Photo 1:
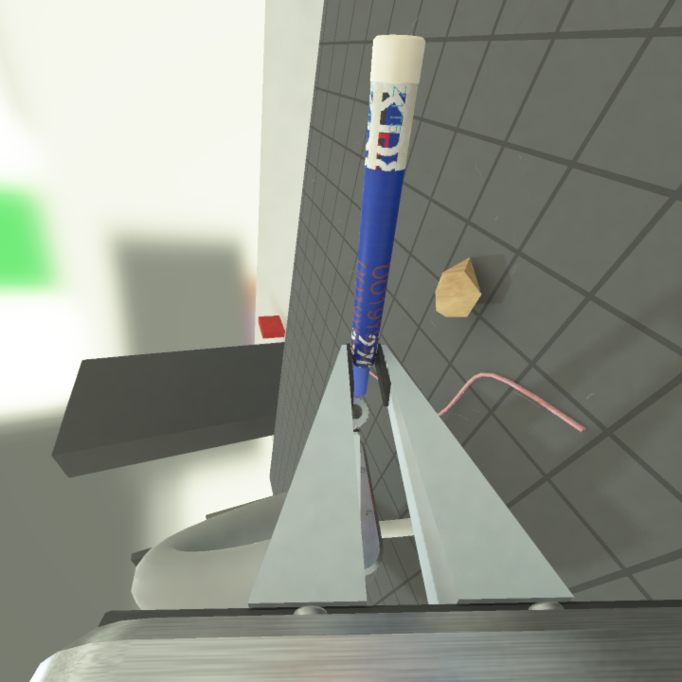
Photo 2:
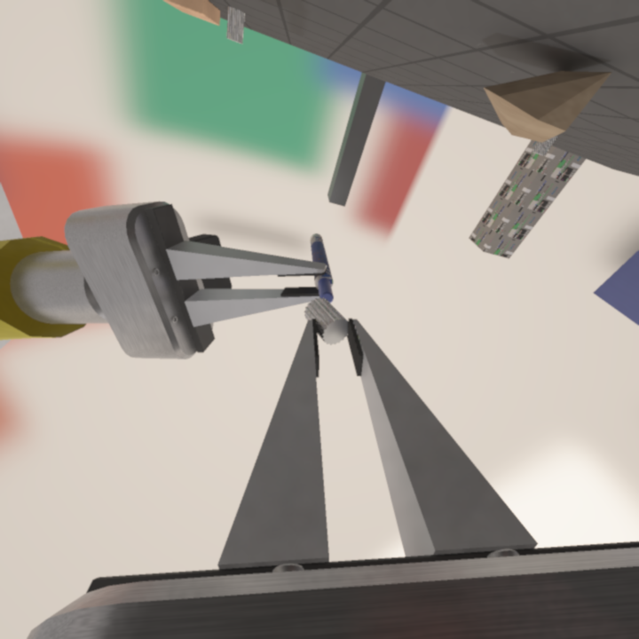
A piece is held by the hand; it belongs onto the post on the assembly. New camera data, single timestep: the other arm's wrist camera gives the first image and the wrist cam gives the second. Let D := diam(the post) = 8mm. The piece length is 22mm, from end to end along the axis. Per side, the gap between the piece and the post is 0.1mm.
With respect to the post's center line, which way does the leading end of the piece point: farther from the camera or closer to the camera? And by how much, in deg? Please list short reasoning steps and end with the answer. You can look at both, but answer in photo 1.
Leading end at (354, 411)
10 mm back along its center line: (351, 415)
If it were straight, that would be at (353, 422)
The difference has a component of 5.5 px farther from the camera
At about 1.52 px/mm, that's 5.5 / 1.52 = 3.6 mm
Its back end leans asin(3.6 / 10) = 21° that way, so its leading end points closer to the camera
Final answer: 21 deg closer
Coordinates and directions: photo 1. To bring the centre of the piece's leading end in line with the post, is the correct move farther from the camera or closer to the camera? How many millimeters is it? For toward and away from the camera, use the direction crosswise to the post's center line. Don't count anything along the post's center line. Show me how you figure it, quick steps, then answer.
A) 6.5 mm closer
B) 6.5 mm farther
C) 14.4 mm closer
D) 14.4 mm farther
Photo 1: leading end at (354, 411), post at (358, 391)
Photo 2: leading end at (317, 309), post at (326, 298)
Let g be the gap along the axis, d the offset away from photo 1's camera, and s the offset to the right in photo 1
s ≈ -0.9 mm
In photo 1 it looks 10.6 mm out along the axis: 0.64 g - 0.77 d = 10.6
In photo 2 it looks -6.4 mm across the axis (right is positive): 1.0 d - 0.06 s = -6.4
Solving: g = 8.8 mm, d = -6.5 mm
Final answer: B
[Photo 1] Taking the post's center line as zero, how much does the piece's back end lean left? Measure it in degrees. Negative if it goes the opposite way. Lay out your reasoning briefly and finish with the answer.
Leading end at (354, 411)
10 mm back along its center line: (351, 415)
If it were straight, that would be at (353, 422)
The difference has a component of 3.2 px left
At about 1.8 px/mm, that's 3.2 / 1.8 = 1.8 mm
Its back end leans asin(1.8 / 10) = 10° that way, so its leading end points right
Final answer: 10
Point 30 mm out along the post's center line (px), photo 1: (355, 423)
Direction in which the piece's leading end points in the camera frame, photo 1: [0.16, -0.43, -0.89]
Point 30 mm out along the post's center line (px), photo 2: (331, 325)
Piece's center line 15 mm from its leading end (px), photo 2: (329, 324)
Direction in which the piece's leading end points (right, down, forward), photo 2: [-0.45, -0.52, 0.73]
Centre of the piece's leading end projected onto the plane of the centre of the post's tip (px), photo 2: (316, 302)
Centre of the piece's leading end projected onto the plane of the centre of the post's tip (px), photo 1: (356, 401)
